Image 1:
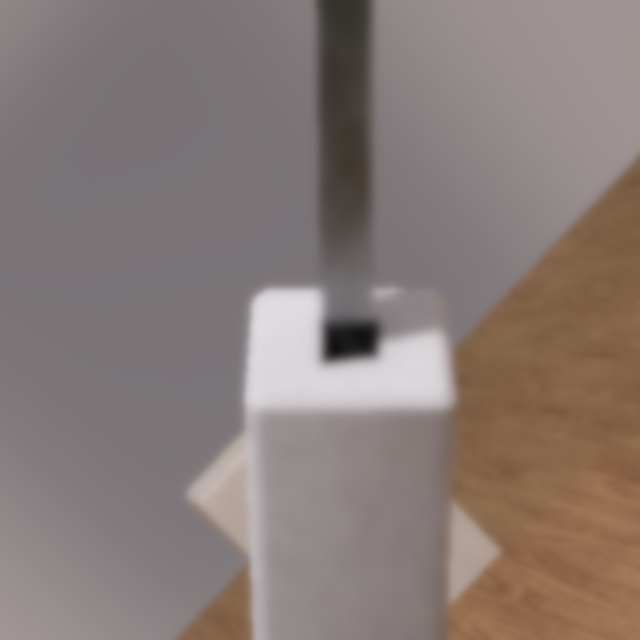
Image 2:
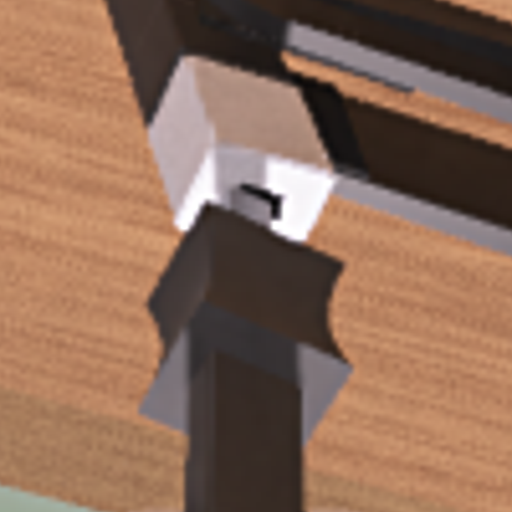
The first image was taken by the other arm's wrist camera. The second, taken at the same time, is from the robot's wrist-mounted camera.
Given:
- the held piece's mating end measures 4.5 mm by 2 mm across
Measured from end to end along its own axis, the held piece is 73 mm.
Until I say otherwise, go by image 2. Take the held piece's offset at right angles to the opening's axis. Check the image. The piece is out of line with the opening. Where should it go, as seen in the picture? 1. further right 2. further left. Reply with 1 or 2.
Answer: 1
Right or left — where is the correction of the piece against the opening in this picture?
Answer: Right
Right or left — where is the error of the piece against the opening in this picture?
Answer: Left
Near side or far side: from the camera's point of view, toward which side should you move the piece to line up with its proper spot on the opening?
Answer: Far side
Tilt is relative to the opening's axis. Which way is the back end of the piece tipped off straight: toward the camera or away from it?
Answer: The back end is tipped toward the camera.
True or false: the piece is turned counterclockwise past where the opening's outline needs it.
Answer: False
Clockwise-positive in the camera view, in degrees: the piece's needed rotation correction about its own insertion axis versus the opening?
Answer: -3°
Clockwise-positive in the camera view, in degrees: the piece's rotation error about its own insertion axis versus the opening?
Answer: 3°
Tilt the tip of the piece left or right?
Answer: Left
